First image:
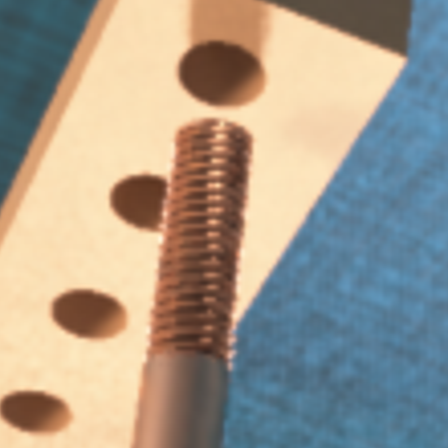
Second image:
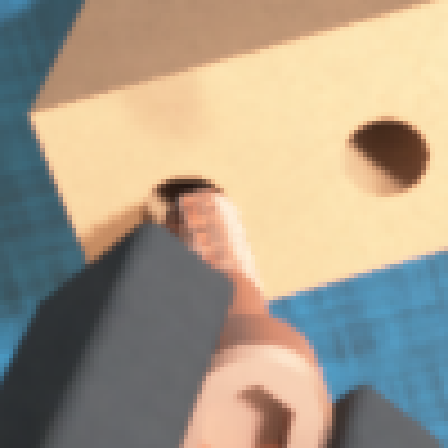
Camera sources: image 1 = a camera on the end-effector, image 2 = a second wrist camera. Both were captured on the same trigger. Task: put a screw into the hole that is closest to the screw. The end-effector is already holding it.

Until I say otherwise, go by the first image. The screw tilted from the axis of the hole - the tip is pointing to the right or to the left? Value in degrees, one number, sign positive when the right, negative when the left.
-6.7
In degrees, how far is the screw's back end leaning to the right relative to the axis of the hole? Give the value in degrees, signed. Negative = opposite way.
+6.7
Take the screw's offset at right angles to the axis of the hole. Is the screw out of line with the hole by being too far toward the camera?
No
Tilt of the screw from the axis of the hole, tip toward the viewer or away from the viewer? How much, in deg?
toward, 16.4°
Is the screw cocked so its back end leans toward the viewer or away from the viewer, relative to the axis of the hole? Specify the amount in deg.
away, 16.4°
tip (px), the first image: x=214, y=136
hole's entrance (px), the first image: x=221, y=75
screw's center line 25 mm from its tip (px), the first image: x=185, y=381
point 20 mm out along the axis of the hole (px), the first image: x=183, y=220
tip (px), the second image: x=200, y=227
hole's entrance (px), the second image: x=186, y=215
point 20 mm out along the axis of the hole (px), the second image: x=155, y=334
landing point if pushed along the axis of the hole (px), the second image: x=207, y=196
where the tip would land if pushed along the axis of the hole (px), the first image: x=224, y=97
